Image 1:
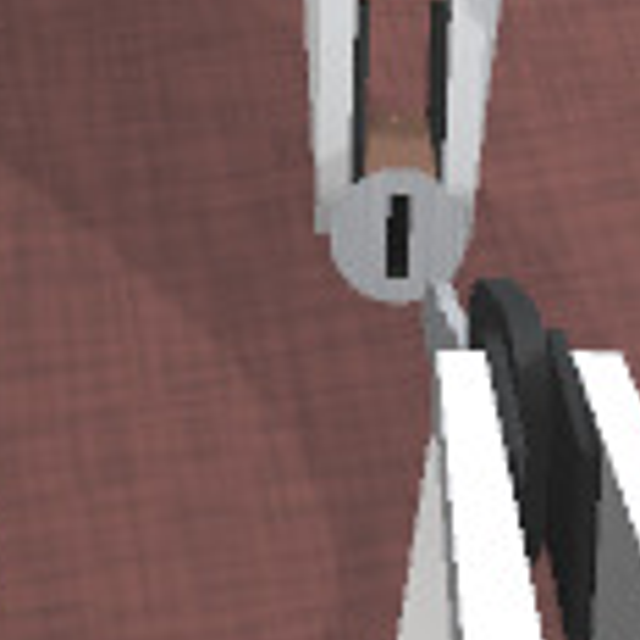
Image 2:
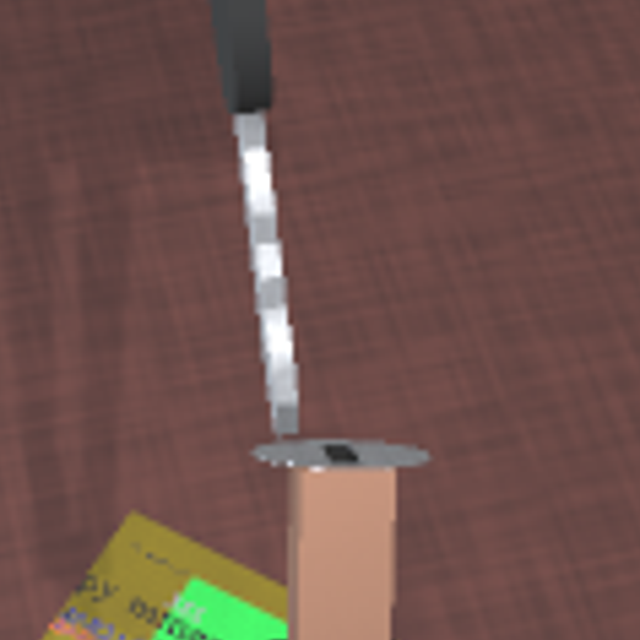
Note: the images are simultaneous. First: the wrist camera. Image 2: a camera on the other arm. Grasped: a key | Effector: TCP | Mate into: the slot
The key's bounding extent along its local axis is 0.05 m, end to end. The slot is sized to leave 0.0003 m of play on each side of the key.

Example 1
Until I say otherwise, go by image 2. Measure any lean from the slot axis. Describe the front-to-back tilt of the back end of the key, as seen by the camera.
Leaning toward the camera
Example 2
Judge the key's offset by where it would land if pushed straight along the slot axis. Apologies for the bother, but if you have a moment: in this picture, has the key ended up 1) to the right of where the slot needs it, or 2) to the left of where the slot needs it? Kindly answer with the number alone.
2
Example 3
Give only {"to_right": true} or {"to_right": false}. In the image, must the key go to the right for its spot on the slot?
{"to_right": true}
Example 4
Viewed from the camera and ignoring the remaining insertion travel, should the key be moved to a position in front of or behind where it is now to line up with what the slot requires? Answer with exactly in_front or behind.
in_front
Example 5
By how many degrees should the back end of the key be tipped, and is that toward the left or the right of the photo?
7°, toward the right.
